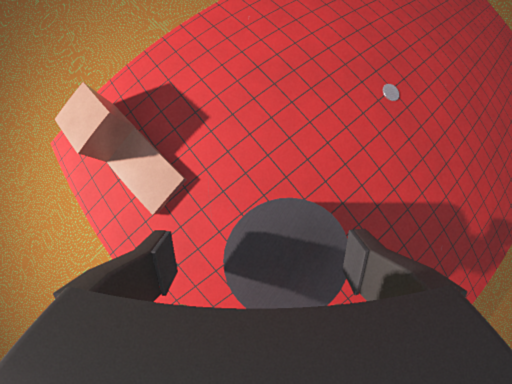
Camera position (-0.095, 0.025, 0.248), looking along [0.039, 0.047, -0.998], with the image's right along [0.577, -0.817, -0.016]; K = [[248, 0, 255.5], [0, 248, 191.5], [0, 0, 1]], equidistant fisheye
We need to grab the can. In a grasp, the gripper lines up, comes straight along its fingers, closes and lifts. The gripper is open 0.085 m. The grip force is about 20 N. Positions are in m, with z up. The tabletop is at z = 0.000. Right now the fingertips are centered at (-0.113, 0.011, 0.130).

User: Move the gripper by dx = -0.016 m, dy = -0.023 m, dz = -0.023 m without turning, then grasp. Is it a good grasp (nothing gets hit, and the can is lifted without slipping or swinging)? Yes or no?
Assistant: No

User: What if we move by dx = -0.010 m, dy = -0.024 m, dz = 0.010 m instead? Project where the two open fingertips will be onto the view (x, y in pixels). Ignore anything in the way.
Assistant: (199, 302) and (376, 295)

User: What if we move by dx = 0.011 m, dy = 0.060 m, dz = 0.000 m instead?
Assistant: (106, 166) and (259, 162)
